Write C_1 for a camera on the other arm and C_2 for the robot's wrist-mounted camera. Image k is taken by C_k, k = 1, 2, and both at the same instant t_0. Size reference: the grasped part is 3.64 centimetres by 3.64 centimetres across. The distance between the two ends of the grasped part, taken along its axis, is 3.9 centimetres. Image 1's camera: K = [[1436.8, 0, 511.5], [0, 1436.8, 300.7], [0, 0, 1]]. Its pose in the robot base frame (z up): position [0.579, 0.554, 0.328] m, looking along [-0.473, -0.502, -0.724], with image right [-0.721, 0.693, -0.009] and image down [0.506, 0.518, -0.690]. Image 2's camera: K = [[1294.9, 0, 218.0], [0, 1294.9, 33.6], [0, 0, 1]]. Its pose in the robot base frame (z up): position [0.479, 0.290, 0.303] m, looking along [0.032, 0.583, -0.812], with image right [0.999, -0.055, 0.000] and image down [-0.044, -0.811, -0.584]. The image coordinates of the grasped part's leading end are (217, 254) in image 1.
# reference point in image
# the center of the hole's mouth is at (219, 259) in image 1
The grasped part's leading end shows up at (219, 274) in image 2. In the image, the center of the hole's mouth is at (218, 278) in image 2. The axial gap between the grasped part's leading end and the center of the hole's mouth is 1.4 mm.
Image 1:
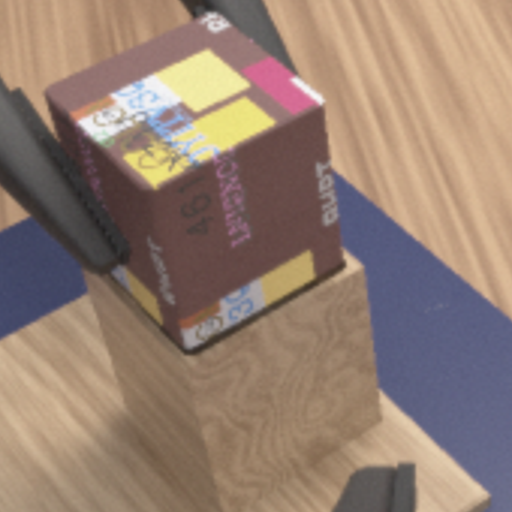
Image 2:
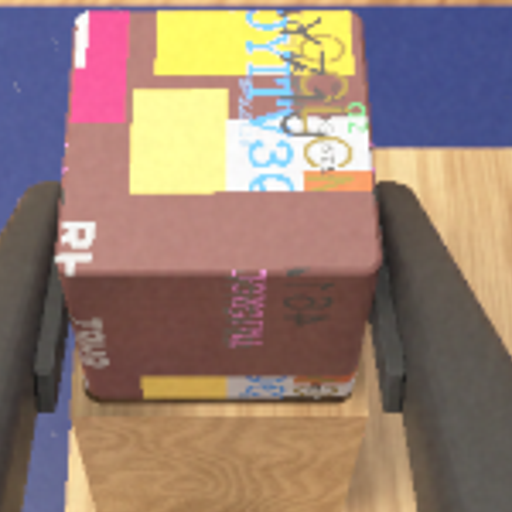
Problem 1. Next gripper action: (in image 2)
It's lined up and straight, so slide it straight in.
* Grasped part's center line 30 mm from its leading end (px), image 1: (191, 134)
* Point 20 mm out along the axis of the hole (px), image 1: (202, 182)
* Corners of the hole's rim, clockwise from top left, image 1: (87, 253), (246, 171), (352, 265), (188, 360)
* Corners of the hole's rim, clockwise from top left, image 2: (97, 166), (340, 166), (355, 403), (82, 403)
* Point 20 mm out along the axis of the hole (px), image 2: (218, 212)
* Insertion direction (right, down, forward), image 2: [0.00, 0.58, 0.81]
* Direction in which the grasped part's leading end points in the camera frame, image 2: [0.00, 0.58, 0.81]
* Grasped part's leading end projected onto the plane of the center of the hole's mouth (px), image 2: (219, 278)
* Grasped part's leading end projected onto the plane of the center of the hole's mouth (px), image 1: (218, 260)

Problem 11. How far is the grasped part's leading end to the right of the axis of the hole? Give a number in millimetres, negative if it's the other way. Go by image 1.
-0.1
